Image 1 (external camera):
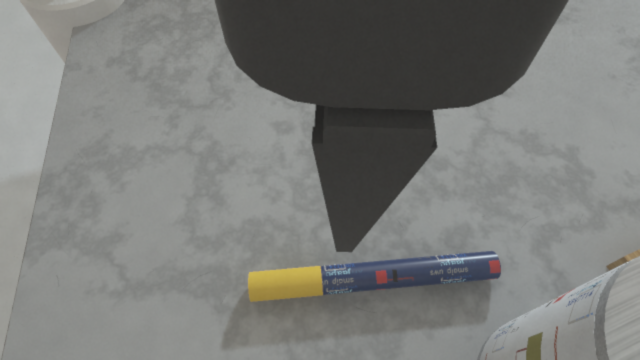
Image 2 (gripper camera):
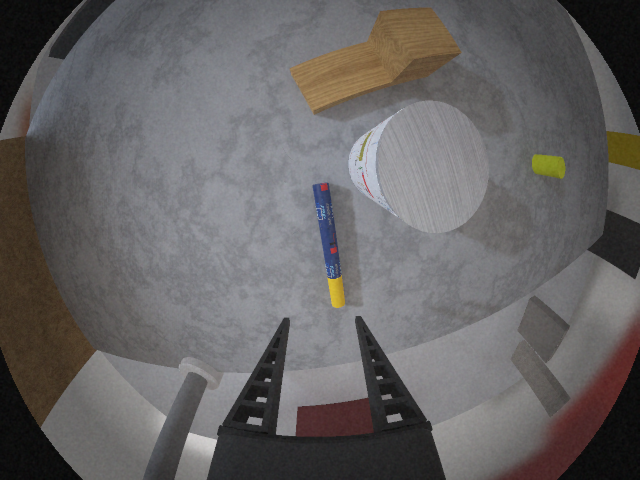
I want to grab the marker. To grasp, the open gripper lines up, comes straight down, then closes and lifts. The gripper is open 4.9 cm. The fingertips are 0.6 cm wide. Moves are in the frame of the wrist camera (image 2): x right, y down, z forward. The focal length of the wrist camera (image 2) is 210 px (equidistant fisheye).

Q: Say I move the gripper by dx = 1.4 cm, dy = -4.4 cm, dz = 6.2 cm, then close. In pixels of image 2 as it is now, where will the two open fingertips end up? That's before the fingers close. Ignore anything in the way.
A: (311, 255) and (359, 254)

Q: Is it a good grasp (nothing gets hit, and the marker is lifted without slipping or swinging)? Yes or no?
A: No
